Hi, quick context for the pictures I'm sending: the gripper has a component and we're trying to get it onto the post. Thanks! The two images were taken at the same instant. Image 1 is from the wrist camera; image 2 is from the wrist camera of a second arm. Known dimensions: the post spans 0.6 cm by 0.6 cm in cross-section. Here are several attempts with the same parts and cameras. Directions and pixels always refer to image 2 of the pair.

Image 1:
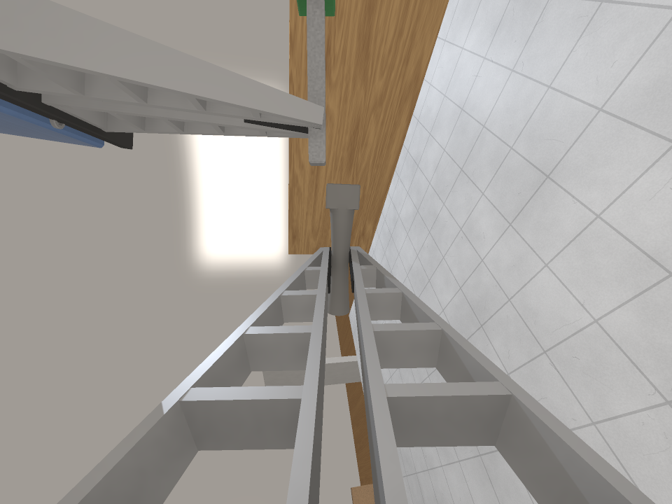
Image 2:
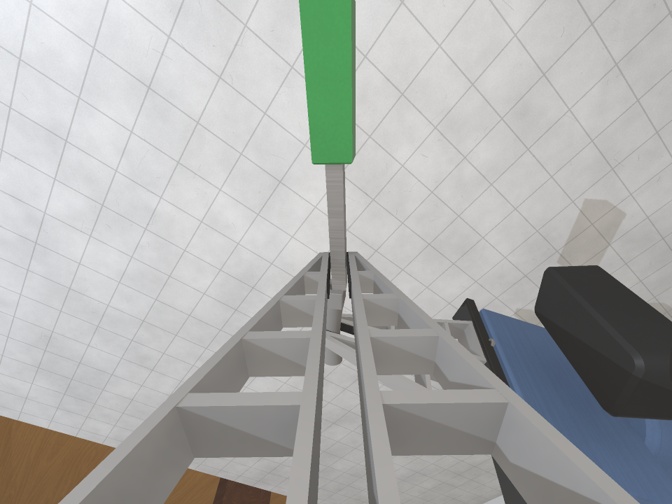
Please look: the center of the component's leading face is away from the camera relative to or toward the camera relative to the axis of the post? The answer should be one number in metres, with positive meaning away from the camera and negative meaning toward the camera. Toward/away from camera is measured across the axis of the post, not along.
0.0104

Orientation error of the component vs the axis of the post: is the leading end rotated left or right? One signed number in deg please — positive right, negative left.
3

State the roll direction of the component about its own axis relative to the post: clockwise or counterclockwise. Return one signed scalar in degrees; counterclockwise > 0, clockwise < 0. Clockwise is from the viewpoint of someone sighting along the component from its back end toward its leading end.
1

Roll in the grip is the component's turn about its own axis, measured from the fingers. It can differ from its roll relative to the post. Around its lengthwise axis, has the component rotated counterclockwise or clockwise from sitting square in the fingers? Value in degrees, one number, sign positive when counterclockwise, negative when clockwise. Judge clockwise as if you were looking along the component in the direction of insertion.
0

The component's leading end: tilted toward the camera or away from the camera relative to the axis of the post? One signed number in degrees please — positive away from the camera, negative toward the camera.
2

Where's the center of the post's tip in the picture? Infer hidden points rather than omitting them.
[339, 287]

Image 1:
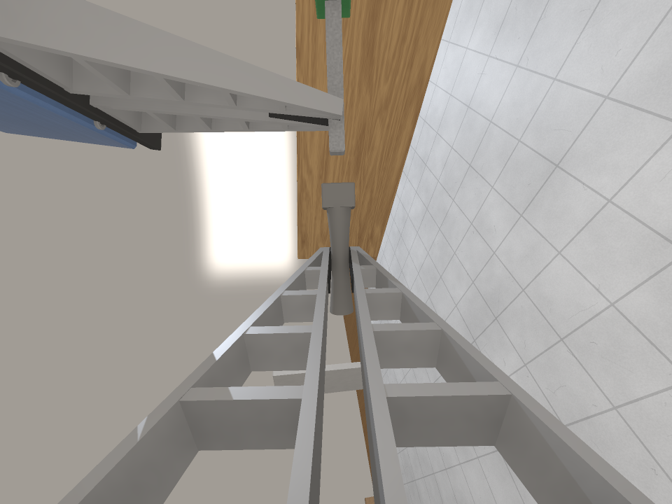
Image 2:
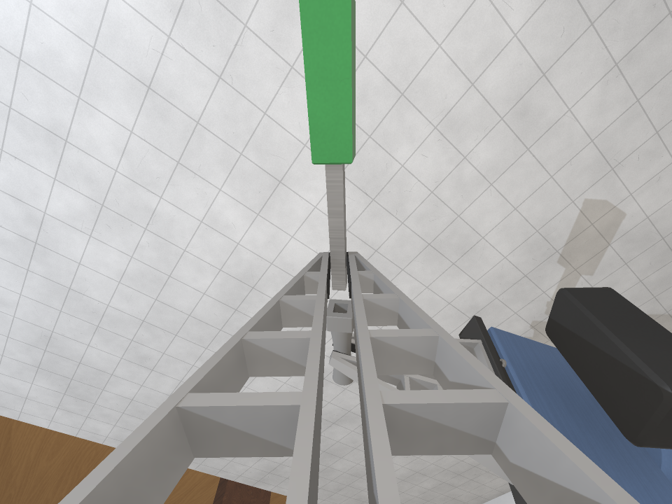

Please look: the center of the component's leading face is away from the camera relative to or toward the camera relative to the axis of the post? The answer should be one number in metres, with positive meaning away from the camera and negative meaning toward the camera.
0.0000

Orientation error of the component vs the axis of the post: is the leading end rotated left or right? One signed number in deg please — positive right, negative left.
0

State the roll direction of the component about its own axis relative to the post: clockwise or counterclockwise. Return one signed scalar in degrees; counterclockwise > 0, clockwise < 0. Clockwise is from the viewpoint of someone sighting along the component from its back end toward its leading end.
0

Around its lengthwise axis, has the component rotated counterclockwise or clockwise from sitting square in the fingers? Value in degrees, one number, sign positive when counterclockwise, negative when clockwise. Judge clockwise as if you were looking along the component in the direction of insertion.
0

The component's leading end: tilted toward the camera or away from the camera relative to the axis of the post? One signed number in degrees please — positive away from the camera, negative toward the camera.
0

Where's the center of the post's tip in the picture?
[339, 287]

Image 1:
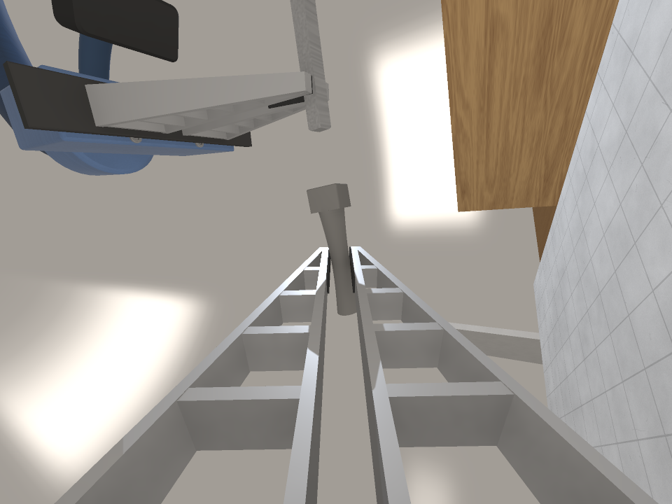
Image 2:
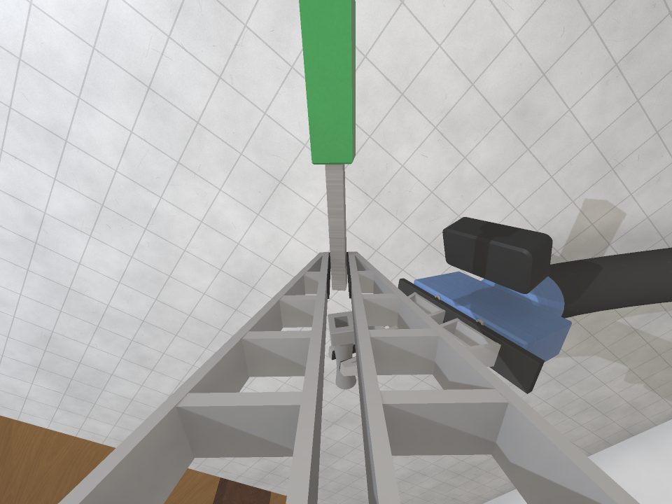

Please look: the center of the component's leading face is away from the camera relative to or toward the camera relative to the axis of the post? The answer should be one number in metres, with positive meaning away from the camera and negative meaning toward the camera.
-0.0001

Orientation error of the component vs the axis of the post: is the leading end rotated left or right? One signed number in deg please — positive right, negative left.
-1

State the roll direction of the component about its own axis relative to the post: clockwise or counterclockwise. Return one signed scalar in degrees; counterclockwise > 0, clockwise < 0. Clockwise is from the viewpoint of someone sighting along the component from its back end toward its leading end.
-14

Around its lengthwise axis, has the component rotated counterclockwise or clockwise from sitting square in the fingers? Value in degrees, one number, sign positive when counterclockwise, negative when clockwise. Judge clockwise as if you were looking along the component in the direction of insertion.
23

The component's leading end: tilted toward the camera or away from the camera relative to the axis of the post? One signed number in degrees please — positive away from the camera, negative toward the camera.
-4

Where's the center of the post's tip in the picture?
[339, 287]

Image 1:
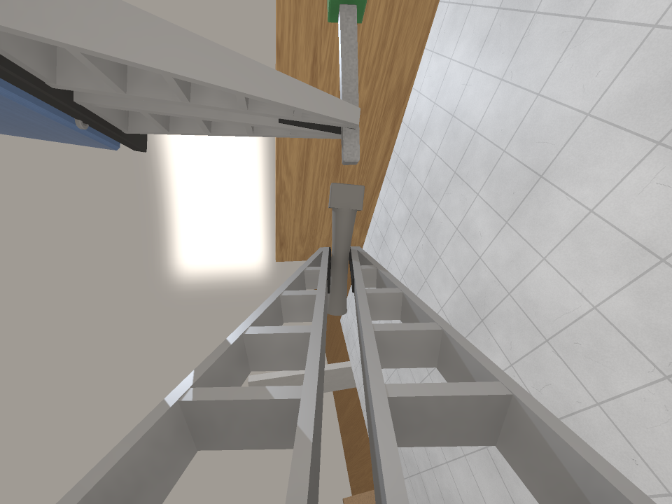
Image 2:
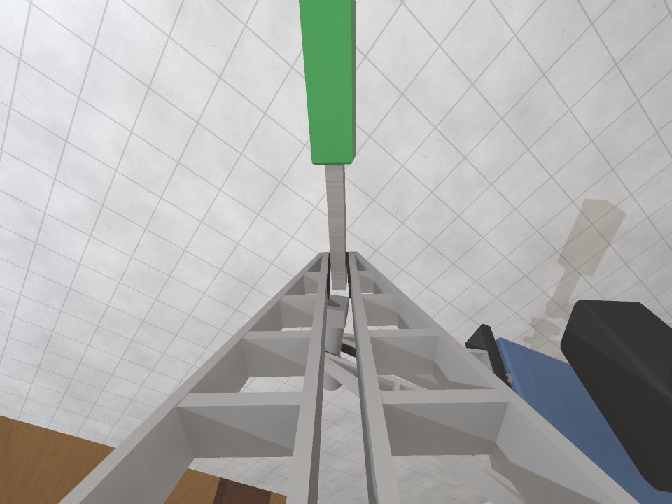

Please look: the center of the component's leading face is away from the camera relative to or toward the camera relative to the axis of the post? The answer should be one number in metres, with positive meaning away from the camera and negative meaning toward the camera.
-0.0009

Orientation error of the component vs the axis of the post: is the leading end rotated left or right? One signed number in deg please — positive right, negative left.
5

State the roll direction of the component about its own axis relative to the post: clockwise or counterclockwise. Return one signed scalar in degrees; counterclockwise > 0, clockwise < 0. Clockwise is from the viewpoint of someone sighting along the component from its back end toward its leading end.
1

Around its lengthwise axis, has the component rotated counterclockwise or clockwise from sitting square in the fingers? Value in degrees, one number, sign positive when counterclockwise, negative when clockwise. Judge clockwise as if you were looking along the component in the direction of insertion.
-4

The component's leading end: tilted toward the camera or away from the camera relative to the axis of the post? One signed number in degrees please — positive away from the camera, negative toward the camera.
6

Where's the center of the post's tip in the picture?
[339, 287]
